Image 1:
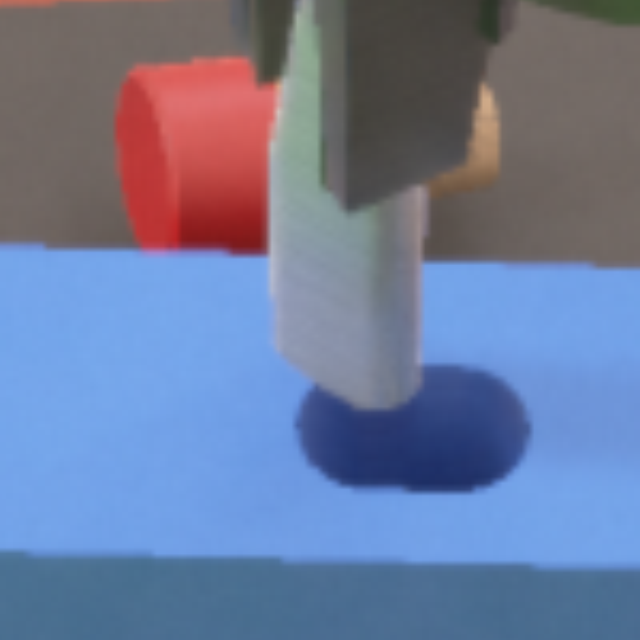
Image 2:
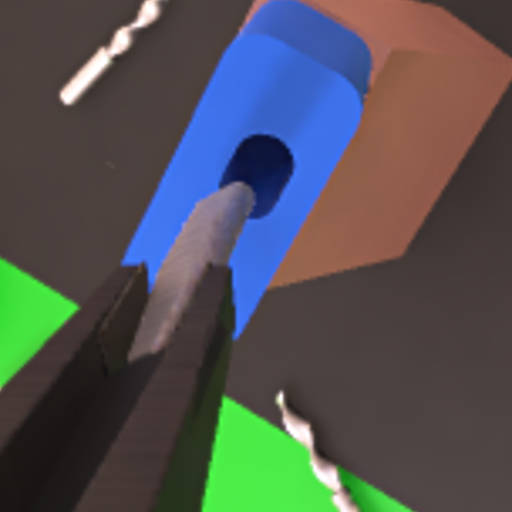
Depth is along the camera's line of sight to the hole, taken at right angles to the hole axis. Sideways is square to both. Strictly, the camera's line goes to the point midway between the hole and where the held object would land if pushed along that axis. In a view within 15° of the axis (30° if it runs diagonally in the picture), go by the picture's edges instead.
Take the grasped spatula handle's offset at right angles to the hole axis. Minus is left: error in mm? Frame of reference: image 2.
-3.5 mm
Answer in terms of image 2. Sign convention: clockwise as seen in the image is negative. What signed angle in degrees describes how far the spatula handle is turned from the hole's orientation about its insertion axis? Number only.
-31.4
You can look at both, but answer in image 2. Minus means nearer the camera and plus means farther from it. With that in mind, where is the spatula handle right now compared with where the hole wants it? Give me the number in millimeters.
+6.0 mm
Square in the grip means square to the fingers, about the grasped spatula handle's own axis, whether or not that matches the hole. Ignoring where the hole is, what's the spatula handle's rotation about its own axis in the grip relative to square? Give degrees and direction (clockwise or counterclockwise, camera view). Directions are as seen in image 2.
28.5° counterclockwise
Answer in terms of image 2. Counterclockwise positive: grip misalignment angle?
+28.5°
